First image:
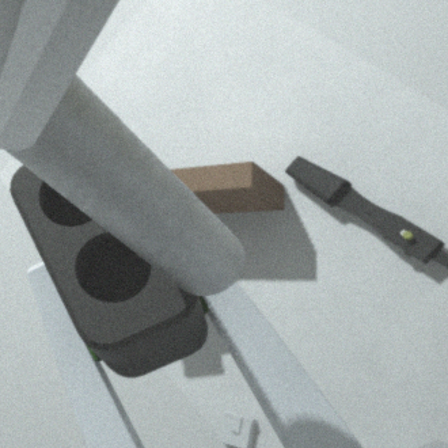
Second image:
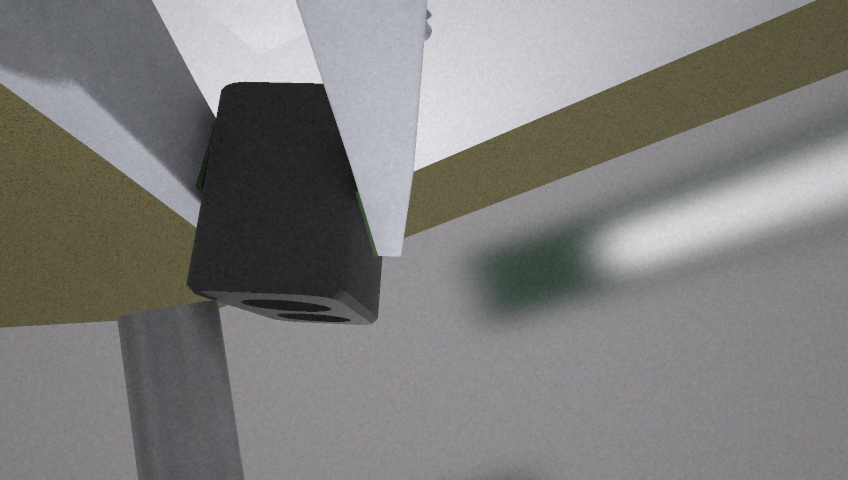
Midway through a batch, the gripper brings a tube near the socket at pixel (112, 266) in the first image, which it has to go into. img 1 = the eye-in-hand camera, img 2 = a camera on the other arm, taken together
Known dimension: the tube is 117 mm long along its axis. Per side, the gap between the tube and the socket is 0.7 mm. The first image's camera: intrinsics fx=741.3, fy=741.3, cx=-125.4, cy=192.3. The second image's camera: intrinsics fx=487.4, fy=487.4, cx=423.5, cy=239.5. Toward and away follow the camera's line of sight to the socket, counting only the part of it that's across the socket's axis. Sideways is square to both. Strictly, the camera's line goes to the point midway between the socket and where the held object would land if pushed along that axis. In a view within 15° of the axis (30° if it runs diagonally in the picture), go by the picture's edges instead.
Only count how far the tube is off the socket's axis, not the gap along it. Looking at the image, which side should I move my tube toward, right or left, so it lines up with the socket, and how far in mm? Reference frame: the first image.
Left, 23.3 mm
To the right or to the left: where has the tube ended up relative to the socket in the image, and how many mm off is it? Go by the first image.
To the right, 23.3 mm
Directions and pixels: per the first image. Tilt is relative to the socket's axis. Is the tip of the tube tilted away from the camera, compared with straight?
No
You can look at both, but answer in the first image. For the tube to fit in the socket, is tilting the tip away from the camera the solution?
Yes
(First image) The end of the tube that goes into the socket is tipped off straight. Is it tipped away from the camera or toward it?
toward
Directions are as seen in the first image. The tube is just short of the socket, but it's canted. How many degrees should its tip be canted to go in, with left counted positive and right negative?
+14°
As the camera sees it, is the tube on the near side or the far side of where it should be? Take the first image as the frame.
the near side
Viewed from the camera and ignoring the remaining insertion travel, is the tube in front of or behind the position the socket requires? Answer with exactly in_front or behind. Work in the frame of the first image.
in_front
